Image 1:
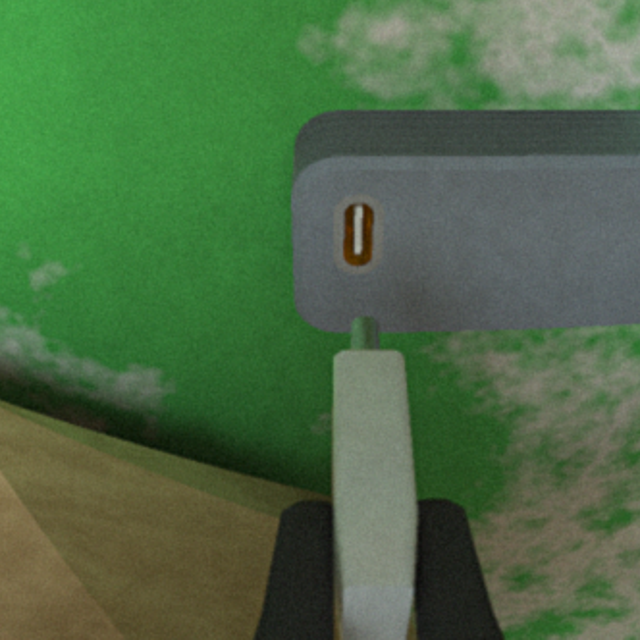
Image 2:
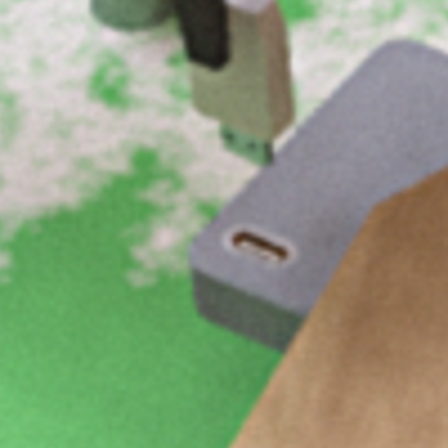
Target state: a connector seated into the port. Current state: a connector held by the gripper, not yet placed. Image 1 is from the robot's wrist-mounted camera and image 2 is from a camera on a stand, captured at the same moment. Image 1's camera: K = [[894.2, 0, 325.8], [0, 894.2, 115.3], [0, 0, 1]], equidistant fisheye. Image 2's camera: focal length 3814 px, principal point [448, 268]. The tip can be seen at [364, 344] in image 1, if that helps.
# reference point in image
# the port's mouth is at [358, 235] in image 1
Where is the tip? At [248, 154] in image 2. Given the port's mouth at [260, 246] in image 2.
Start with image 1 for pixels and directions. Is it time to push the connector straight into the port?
Yes. It's lined up and straight, so guide it straight in.
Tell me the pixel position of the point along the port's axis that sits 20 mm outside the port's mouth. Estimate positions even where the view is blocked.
[364, 366]
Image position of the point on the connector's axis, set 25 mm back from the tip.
[373, 572]
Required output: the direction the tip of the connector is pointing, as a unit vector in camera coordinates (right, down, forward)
[0.00, -0.51, 0.86]
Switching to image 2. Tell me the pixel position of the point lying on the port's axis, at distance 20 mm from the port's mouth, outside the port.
[248, 141]
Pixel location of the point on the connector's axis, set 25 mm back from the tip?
[233, 15]
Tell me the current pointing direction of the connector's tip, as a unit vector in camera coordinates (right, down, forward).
[0.04, 0.71, 0.70]
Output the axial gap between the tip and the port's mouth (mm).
17.5 mm
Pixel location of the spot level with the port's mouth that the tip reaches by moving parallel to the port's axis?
[257, 245]
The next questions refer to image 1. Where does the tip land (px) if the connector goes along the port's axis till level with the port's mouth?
[358, 232]
